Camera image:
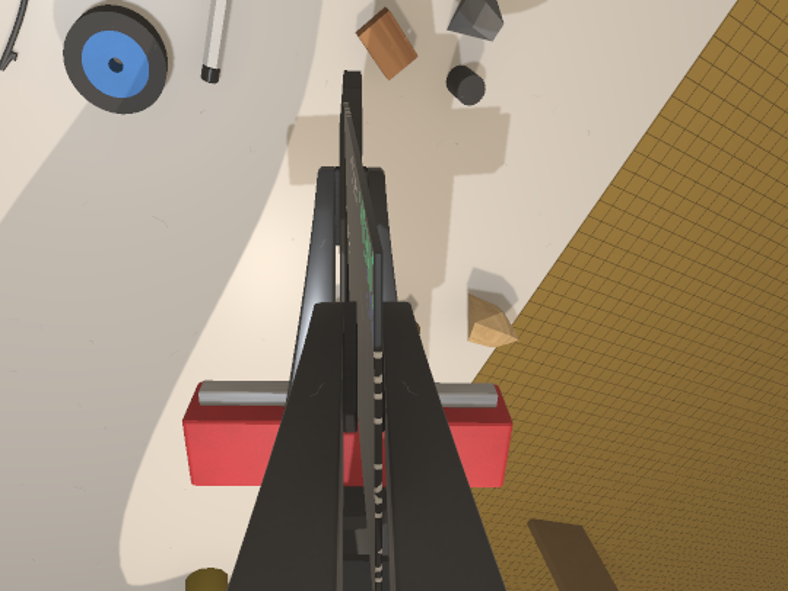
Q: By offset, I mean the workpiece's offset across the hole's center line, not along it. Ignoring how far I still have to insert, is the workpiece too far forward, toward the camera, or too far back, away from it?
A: It's too far forward.

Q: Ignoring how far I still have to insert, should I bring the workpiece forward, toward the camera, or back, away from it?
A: I should bring it back.

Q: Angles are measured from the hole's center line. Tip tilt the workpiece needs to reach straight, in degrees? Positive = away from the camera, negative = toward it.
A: -6.6°

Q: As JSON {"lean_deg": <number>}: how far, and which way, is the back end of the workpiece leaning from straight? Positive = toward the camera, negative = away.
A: {"lean_deg": 6.6}

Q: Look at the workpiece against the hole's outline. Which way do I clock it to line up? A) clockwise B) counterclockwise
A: A

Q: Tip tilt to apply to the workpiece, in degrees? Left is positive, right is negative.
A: -2.7°
